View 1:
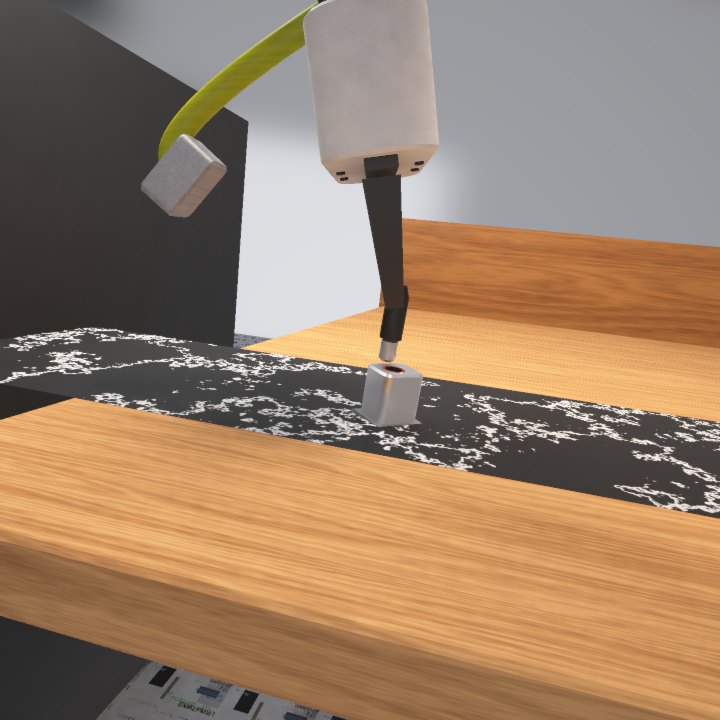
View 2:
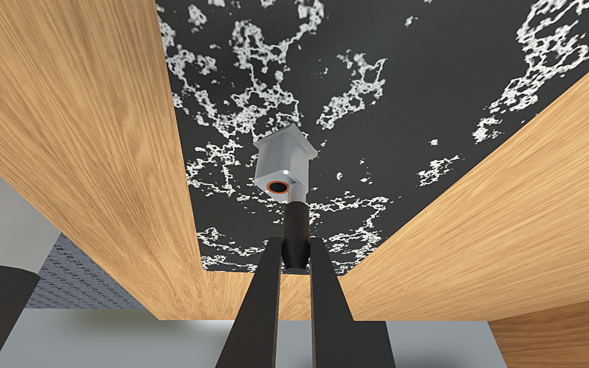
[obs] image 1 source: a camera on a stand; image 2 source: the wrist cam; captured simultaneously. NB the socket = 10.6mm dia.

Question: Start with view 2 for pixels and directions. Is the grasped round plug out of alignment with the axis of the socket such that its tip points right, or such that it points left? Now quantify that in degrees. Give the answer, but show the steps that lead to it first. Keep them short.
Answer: Tip at (296, 186)
30 mm back along its center line: (296, 236)
If it were straight, that would be at (294, 236)
The difference has a component of 1.4 px right
At about 1.99 px/mm, that's 1.4 / 1.99 = 0.7 mm
Its rear end leans asin(0.7 / 30) = 1° that way, so its tip points left
Answer: left, 1°
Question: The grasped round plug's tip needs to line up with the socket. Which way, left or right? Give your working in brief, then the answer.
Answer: Tip at (296, 186), socket at (278, 187)
Gap along the axis ≈ 1.8 mm
Pushed straight in, it lands at (296, 183)
Its miss has a component of 18.4 px right
Scale that way ≈ 1.73 px/mm
Offset = 18.4 / 1.73 = 10.6 mm
Answer: left
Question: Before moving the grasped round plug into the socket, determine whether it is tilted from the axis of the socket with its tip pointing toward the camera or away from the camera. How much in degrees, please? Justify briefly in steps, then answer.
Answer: If it were straight, the grasped round plug would be seen about 56° from end-on
It's seen about 57° from end-on
Its rear end leans 57 - 56 = 1° away from the camera, so its tip points toward the camera
Answer: toward, 1°
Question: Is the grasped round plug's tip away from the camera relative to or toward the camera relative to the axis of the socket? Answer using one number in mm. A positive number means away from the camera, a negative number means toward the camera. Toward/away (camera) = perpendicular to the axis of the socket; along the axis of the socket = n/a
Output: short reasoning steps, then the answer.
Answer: View 2: tip at (296, 186), socket at (278, 187)
View 1: tip at (386, 360), socket at (393, 369)
Let g be the gap along the axis, d the offset away from view 2's camera, and s the offset to the right in view 2
s ≈ 10.7 mm
In view 2 it looks -1.6 mm out along the axis: 0.83 g + 0.55 d - 0.02 s = -1.6
In view 1 it looks -5.3 mm across the axis (right is positive): 1.0 d - 0.01 s = -5.3
Solving: g = 1.8 mm, d = -5.2 mm
Answer: -5.2
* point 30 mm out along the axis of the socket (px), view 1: (402, 319)
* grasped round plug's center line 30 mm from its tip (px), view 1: (395, 312)
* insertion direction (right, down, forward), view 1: [-0.15, 0.96, 0.25]
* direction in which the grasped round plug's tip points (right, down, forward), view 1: [-0.16, 0.96, 0.23]
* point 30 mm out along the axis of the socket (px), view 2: (273, 235)
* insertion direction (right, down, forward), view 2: [0.04, -0.82, 0.57]
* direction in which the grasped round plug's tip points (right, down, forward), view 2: [0.02, -0.83, 0.56]
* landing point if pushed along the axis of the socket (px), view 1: (385, 363)
